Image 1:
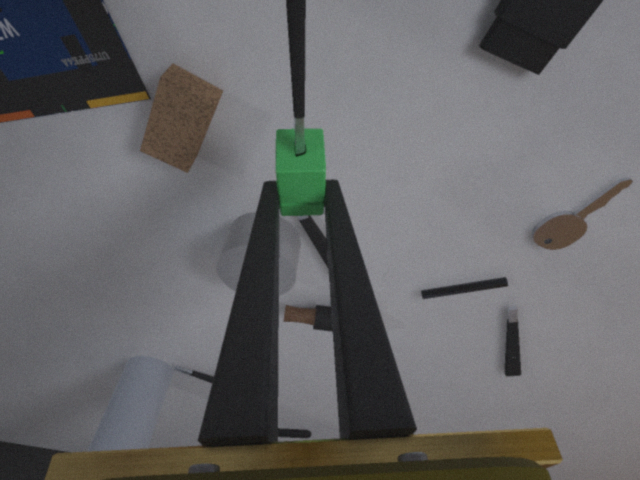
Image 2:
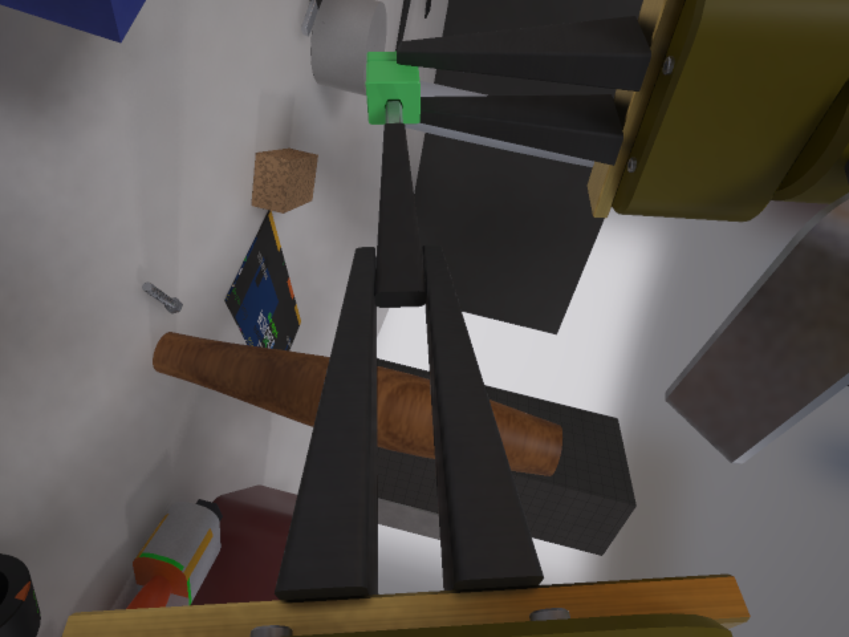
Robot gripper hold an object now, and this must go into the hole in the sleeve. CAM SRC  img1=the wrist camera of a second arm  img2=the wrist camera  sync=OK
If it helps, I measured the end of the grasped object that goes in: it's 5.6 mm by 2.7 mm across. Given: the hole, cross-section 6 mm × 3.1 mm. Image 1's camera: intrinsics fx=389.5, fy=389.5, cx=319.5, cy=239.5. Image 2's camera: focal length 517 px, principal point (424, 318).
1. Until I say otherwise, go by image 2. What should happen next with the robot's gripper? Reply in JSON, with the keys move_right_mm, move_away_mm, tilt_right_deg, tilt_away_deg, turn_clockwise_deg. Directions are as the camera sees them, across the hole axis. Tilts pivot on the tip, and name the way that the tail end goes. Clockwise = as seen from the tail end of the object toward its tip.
{"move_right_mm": 0.0, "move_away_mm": 0.0, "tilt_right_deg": 0, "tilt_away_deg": 0, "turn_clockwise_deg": 0}

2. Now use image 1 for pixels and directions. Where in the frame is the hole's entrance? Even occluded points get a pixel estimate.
(300, 148)

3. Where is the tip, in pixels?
(300, 147)

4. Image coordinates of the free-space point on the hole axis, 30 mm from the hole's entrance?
(297, 56)

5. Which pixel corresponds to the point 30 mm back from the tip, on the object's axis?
(297, 54)

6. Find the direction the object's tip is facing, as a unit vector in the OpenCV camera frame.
[-0.02, 0.51, 0.86]

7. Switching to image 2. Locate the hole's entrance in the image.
(393, 104)

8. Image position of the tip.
(393, 104)

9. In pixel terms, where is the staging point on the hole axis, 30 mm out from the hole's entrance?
(395, 155)

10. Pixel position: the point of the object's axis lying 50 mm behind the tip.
(397, 198)

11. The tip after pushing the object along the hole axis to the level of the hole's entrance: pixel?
(393, 104)

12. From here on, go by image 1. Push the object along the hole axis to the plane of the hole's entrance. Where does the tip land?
(300, 148)

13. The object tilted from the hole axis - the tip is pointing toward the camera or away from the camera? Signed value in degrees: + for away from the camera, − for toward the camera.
0
